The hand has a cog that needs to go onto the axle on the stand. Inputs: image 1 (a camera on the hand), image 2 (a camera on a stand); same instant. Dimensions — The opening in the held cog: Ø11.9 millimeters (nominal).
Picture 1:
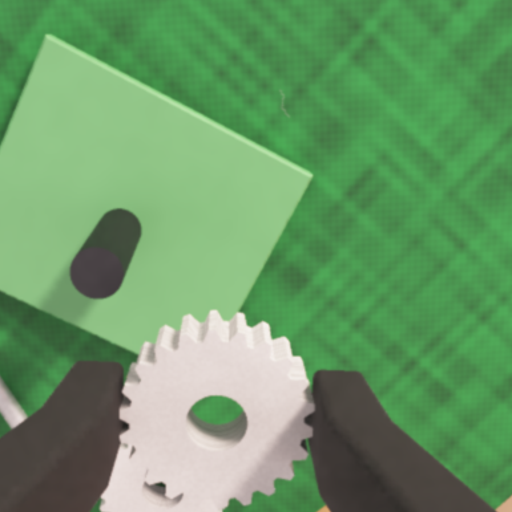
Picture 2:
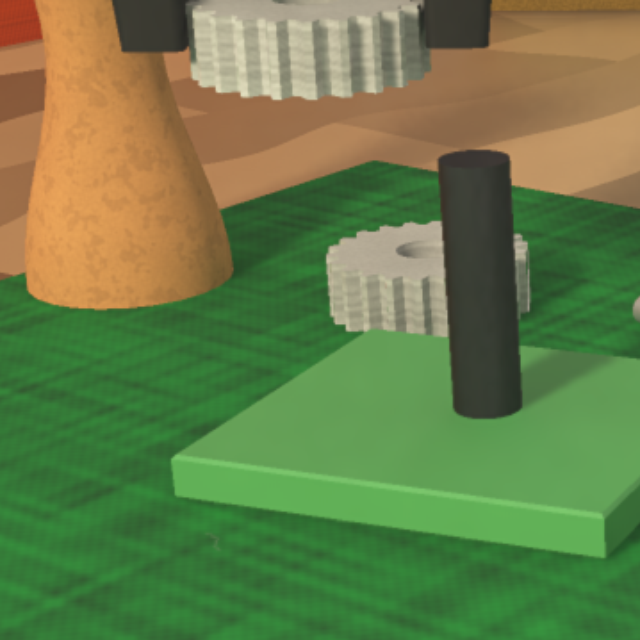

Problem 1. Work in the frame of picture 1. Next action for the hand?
Shift the cog 29.3 mm to the left and 18.0 mm nearer to the camera. Then push it straight on.
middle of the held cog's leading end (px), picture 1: [217, 398]
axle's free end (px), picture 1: [96, 273]
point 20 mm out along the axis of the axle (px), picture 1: [80, 303]
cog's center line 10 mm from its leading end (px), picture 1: [216, 419]
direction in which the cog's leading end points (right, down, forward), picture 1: [0.00, -0.34, 0.94]
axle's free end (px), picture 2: [473, 158]
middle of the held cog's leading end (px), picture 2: [312, 70]
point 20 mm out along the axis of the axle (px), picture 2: [466, 27]
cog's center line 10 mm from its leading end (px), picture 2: [308, 8]
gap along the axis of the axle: 9.2 mm
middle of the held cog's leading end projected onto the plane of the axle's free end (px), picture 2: [317, 127]
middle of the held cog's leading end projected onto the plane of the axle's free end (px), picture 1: [217, 380]
